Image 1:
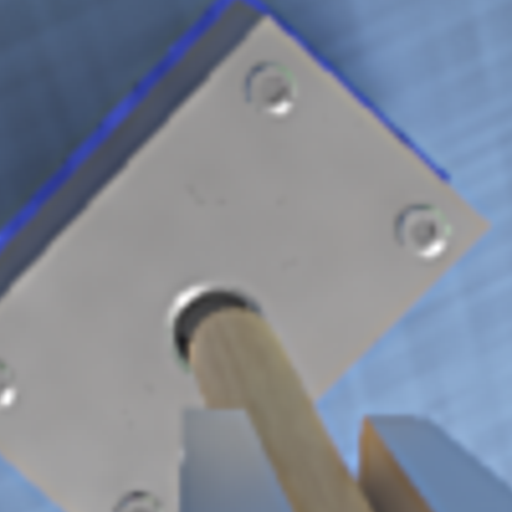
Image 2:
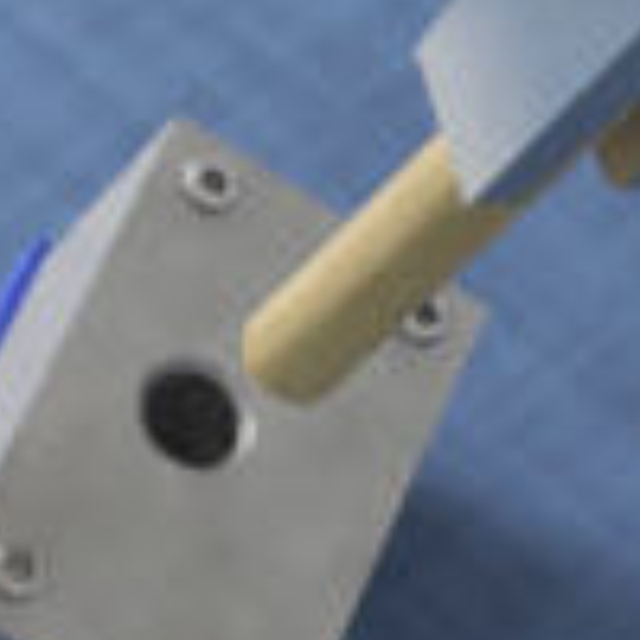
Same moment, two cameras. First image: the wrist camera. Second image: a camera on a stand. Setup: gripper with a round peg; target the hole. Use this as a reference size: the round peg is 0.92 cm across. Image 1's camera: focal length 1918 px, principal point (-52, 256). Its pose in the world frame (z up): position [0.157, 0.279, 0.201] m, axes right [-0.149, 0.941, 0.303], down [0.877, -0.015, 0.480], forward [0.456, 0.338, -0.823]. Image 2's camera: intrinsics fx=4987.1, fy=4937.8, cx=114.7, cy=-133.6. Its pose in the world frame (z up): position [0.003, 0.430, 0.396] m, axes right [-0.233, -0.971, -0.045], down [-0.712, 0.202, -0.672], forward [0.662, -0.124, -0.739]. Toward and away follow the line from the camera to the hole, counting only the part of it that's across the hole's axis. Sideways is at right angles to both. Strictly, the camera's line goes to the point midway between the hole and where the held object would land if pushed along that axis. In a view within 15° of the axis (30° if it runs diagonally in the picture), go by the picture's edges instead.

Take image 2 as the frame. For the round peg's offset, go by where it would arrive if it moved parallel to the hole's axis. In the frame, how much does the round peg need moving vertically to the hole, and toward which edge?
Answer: 2.0 mm, toward the top edge
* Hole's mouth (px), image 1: (215, 332)
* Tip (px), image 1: (234, 352)
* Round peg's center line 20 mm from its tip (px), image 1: (257, 405)
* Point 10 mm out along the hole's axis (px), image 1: (224, 354)
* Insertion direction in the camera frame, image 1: [0.04, -0.19, 0.98]
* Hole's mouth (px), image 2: (196, 414)
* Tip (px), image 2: (291, 355)
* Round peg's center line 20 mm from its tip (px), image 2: (392, 257)
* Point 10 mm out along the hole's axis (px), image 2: (242, 369)
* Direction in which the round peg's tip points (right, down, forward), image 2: [-0.38, 0.48, 0.79]
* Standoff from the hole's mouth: 18.7 mm
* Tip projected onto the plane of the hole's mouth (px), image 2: (203, 440)
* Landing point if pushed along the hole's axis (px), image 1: (217, 311)
